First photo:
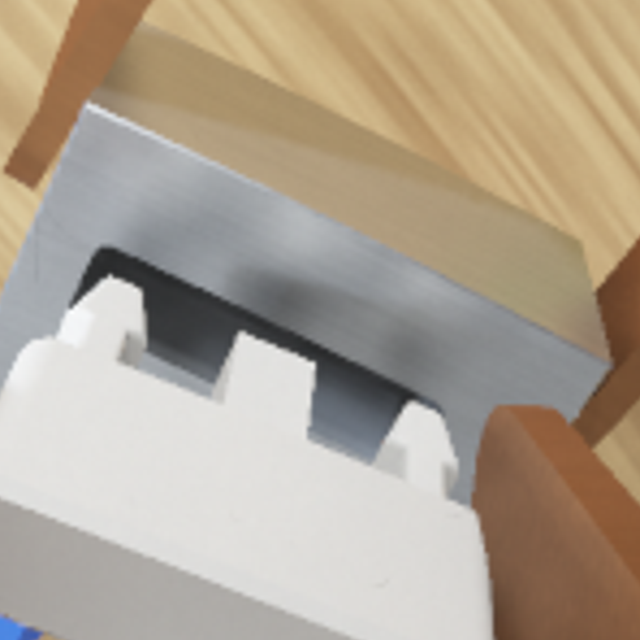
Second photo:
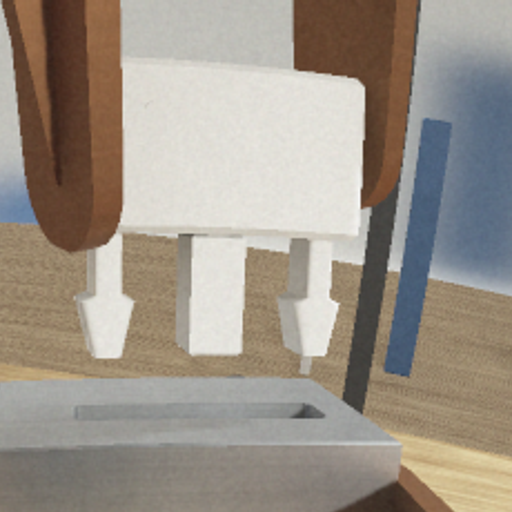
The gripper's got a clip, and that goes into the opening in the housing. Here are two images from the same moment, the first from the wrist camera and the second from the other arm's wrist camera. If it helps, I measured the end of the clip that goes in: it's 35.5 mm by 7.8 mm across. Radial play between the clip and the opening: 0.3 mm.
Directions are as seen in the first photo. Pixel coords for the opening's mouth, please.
(257, 360)
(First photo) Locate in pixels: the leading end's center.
(260, 381)
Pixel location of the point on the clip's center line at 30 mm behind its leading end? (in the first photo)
(226, 571)
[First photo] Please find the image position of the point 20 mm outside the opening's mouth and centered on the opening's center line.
(236, 467)
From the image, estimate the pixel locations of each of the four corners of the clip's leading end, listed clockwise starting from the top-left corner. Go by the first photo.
(106, 274), (444, 416), (406, 485), (76, 350)
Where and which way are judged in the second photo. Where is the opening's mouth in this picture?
(199, 410)
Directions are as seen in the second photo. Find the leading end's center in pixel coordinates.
(207, 350)
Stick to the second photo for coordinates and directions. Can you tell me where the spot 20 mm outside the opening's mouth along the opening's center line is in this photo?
(204, 270)
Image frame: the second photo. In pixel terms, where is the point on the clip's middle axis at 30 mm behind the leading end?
(214, 129)
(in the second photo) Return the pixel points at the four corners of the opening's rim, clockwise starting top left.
(70, 405), (310, 403), (329, 418), (74, 421)
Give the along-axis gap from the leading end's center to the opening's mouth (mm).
9.2 mm
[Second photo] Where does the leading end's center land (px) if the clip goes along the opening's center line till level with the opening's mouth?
(204, 415)
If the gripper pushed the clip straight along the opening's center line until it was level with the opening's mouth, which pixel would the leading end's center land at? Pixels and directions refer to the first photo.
(269, 336)
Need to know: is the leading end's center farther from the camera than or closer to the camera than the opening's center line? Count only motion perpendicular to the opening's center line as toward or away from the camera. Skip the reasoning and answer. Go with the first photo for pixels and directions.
closer
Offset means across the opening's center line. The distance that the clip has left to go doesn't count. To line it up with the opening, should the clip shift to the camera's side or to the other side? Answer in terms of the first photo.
the other side
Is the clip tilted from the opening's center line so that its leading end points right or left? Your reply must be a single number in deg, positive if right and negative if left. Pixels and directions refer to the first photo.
0
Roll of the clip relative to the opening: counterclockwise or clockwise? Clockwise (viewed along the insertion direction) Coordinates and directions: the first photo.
counterclockwise
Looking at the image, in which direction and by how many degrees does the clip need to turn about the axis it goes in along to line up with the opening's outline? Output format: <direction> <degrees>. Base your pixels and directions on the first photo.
clockwise 3
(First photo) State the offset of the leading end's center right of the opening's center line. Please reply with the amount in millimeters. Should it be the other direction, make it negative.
0.7
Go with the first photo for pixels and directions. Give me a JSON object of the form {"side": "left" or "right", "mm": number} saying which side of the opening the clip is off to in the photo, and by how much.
{"side": "right", "mm": 0.7}
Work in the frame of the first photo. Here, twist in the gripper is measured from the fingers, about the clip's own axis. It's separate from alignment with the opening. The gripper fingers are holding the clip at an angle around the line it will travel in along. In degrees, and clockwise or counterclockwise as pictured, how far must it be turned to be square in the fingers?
19 degrees, counterclockwise
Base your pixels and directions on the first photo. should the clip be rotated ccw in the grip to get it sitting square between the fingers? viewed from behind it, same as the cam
yes
